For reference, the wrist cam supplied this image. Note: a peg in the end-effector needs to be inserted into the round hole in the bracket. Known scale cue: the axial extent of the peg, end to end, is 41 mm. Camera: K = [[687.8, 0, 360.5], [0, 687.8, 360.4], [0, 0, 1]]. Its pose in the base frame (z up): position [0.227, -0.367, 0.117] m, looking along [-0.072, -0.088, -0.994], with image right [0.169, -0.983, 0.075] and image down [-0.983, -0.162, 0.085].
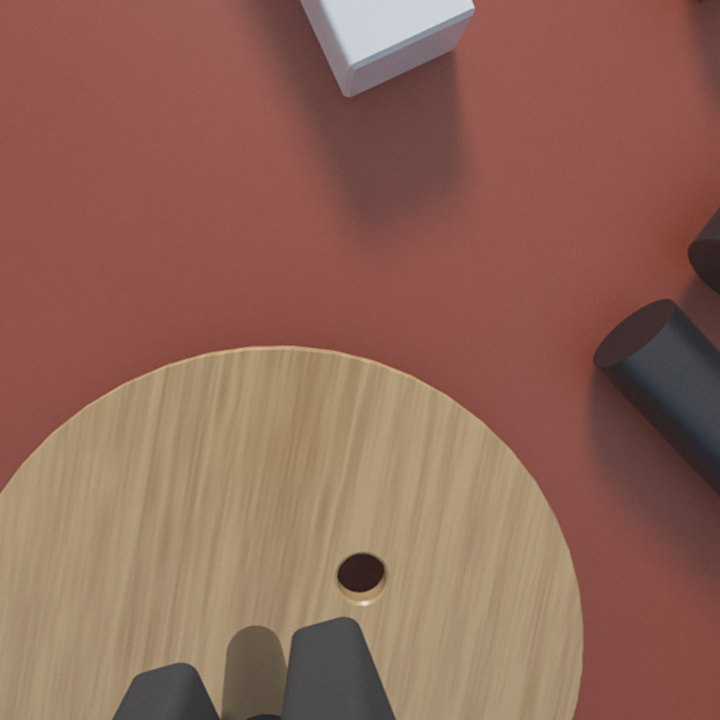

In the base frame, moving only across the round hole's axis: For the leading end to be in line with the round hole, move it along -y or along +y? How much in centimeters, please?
2.03 cm -y

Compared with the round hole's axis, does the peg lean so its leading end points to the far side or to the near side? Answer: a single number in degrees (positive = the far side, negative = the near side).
+15

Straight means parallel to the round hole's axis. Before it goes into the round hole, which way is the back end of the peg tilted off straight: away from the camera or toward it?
The back end is tilted 15° toward the camera.

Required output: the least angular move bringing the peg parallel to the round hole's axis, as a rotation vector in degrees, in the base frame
[-3, -16, 0]

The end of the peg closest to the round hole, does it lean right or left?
It leans left.

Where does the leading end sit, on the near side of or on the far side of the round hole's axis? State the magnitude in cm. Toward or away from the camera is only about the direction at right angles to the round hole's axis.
0.82 cm to the near side

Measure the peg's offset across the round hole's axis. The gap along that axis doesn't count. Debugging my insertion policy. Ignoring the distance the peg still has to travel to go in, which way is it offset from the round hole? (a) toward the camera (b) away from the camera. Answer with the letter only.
a

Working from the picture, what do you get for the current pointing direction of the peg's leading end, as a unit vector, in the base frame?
[-0.28, 0.05, -0.96]

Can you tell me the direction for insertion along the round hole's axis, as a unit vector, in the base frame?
[0.00, 0.00, -1.00]

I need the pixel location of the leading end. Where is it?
(254, 654)

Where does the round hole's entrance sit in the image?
(361, 578)

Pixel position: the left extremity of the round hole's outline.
(336, 580)

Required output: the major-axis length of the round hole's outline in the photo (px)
50

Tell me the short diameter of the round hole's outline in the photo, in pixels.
48

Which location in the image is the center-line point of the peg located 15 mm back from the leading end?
(256, 682)

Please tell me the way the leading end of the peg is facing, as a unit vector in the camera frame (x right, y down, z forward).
[-0.17, 0.18, 0.97]

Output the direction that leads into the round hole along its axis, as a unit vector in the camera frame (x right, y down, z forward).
[-0.08, -0.09, 0.99]

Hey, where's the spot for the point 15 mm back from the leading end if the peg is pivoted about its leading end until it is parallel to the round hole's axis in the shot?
(245, 715)

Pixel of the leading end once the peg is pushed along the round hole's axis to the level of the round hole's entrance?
(271, 546)

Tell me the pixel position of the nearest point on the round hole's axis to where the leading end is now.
(385, 699)
